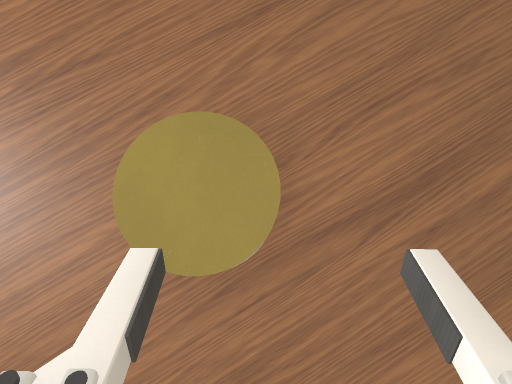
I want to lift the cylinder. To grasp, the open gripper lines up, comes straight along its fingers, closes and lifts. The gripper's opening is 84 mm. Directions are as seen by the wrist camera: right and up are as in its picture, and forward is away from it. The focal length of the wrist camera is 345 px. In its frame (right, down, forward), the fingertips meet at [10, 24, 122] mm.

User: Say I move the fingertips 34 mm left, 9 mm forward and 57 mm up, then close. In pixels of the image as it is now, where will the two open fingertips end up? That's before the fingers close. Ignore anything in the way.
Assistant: [80, 106] and [302, 107]

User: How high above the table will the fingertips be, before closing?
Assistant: 72 mm

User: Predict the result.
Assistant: The fingers miss it, and close on air.

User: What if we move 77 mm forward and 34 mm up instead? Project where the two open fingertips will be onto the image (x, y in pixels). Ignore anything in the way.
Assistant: [199, 174] and [345, 175]

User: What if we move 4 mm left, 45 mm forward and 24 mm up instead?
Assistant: [179, 191] and [354, 192]

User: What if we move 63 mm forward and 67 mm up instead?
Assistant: [196, 111] and [353, 112]

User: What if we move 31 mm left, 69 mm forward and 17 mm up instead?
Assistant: [142, 205] and [294, 205]

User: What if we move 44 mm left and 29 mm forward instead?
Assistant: [81, 247] and [274, 248]

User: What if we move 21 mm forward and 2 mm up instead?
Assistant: [177, 245] and [381, 246]

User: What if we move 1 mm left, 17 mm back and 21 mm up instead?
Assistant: [145, 200] and [422, 201]
